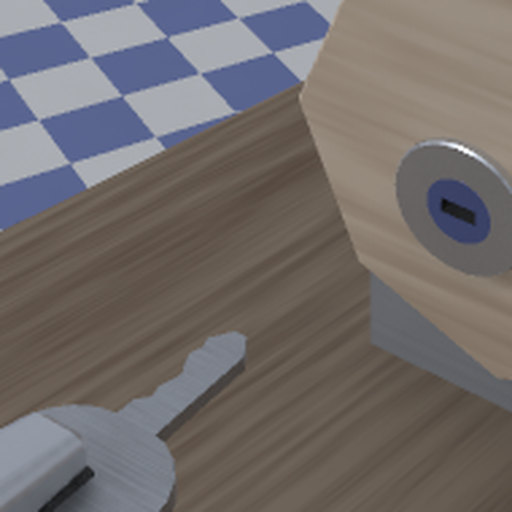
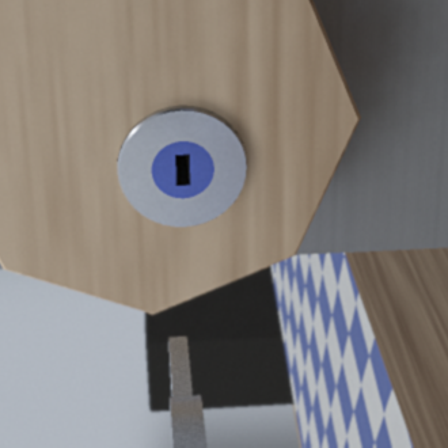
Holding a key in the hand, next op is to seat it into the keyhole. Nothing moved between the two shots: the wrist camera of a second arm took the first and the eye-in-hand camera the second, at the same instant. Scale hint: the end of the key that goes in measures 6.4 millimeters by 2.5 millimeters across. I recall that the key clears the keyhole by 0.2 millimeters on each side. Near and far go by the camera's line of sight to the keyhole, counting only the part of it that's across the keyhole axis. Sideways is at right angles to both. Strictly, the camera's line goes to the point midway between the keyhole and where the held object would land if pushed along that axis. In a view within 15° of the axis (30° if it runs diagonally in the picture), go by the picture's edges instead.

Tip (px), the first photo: (241, 340)
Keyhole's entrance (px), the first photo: (458, 211)
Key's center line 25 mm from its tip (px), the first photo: (101, 461)
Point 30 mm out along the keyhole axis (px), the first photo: (342, 319)
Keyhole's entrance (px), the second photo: (182, 170)
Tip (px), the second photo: (177, 342)
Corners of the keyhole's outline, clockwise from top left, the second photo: (175, 154), (189, 153), (190, 185), (176, 186)
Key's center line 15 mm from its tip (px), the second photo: (183, 416)
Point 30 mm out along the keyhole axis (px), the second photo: (193, 252)
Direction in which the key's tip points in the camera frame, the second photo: [-0.04, -0.29, 0.96]
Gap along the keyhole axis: 44 mm
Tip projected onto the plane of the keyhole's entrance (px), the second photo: (166, 200)
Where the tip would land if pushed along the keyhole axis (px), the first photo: (426, 180)
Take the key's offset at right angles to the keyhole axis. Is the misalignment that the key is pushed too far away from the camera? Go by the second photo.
Yes
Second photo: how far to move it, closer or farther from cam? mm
closer, 6 mm
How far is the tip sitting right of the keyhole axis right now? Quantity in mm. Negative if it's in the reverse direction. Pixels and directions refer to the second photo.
-4
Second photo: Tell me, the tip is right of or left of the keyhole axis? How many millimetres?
Left, 4 mm
